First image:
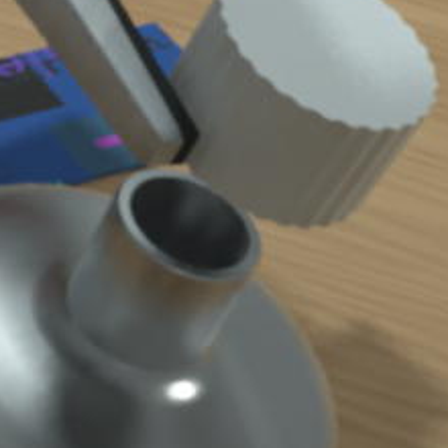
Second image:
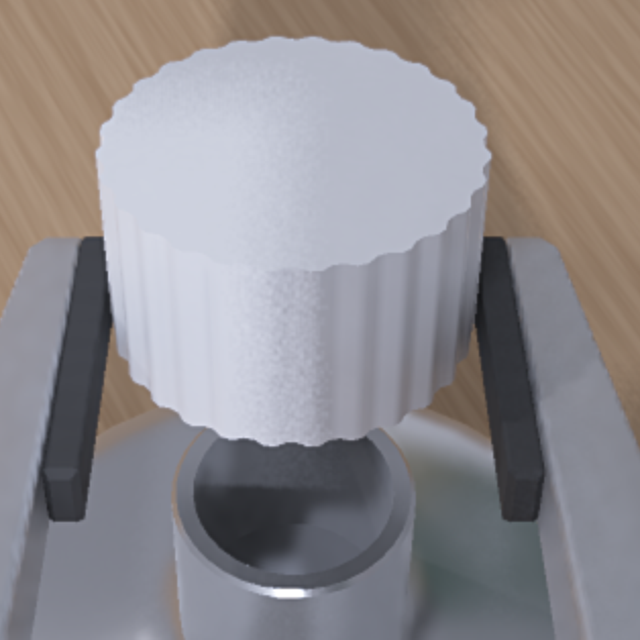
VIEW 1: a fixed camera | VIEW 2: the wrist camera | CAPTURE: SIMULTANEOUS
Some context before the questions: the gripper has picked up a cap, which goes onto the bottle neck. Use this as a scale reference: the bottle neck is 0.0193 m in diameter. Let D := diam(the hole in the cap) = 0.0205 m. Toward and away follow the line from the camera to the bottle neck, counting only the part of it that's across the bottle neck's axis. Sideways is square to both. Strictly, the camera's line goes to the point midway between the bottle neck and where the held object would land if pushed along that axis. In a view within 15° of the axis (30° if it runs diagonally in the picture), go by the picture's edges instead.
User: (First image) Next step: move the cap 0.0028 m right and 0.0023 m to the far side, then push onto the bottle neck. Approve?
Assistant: Not yet. That move goes the wrong way. Tilt the cap's rear end 3 deg left and 2 deg to the far side, pivoting on its leading end. Move the cap 0.0028 m left and 0.0023 m to the far side. Then guide it straight on.
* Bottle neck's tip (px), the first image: (190, 222)
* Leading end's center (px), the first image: (263, 141)
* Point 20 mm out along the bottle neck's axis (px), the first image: (261, 96)
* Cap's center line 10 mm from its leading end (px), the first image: (305, 78)
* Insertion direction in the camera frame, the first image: [-0.31, 0.61, 0.72]
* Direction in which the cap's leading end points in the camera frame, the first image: [-0.34, 0.57, 0.75]
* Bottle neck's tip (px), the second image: (293, 488)
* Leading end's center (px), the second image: (293, 310)
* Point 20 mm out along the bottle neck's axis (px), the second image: (294, 311)
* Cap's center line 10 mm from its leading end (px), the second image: (293, 204)
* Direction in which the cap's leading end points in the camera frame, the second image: [0.00, 0.80, 0.60]
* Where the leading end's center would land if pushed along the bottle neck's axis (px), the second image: (292, 451)
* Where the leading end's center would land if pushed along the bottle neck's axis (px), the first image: (204, 243)
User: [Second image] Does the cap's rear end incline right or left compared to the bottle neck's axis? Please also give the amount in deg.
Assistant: 0 deg
